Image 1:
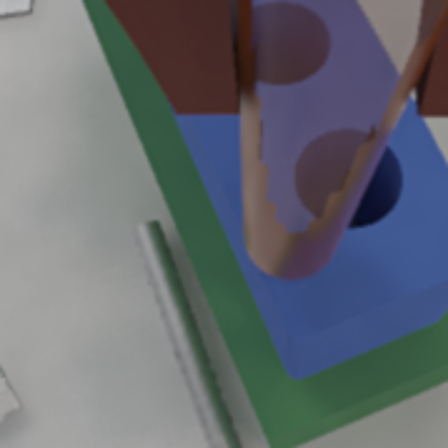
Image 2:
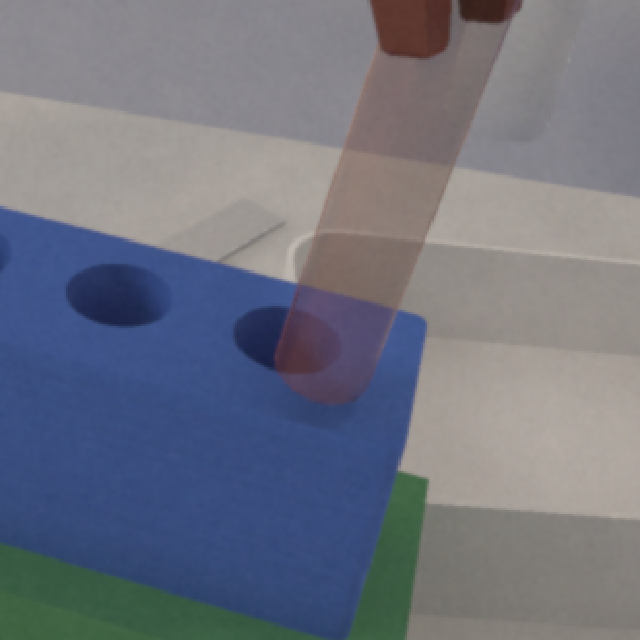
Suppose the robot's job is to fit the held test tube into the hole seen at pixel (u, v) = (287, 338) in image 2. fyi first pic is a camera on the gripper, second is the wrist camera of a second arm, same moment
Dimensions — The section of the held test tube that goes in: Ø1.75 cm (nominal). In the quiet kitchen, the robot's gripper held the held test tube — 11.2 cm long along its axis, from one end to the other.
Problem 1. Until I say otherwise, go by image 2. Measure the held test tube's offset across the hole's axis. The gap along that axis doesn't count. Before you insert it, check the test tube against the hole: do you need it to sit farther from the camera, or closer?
Farther
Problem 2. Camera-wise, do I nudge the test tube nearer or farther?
farther
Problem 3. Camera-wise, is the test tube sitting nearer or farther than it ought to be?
nearer
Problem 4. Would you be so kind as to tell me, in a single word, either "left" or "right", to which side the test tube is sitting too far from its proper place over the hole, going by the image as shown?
right
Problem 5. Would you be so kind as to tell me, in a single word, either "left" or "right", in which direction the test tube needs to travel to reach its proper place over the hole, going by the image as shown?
left
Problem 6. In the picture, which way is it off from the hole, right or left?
right
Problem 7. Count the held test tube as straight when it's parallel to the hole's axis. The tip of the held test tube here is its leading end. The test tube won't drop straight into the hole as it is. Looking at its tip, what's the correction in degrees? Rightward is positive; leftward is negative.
+5°
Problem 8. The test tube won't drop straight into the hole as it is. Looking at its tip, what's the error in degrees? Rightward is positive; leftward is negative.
-5°
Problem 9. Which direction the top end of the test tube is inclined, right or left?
It is inclined to the right.
